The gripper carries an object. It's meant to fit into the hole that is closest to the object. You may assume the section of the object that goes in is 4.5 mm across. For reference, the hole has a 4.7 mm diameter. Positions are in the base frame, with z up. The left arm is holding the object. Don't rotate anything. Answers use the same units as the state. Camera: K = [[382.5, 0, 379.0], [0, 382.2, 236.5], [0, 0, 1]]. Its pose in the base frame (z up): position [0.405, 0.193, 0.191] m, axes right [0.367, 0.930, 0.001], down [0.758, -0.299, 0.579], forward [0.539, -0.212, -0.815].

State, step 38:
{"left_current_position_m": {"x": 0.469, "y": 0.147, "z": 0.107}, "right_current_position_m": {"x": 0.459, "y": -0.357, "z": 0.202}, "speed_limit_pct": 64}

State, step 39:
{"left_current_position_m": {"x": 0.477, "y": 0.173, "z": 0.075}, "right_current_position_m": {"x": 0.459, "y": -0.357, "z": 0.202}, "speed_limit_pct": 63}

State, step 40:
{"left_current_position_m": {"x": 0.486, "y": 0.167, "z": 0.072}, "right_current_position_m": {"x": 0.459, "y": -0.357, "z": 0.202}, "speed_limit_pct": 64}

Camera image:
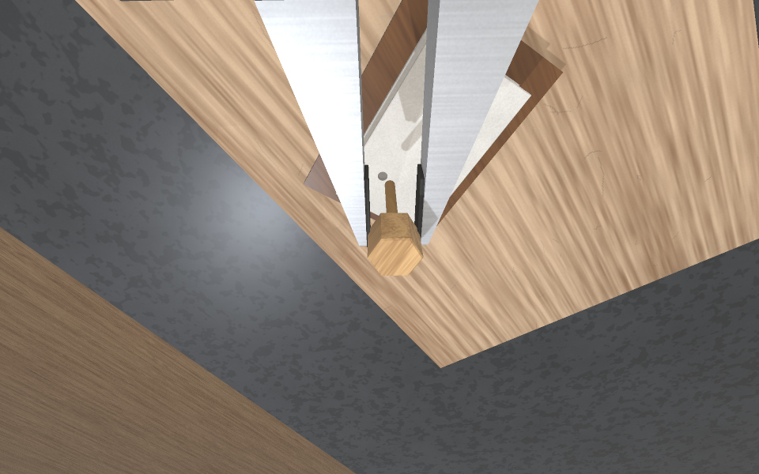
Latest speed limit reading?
64%
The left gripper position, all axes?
{"x": 0.486, "y": 0.167, "z": 0.072}
